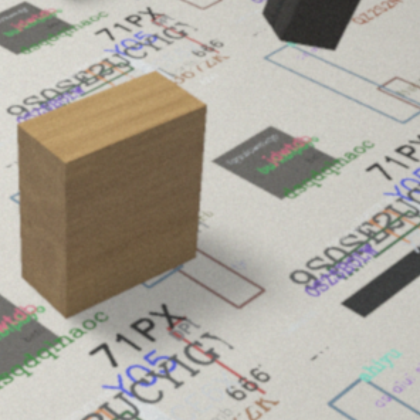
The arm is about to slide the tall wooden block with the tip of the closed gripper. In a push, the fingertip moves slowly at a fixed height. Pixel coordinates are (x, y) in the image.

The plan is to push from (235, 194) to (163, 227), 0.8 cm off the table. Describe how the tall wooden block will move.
It slides along with almost no turn.
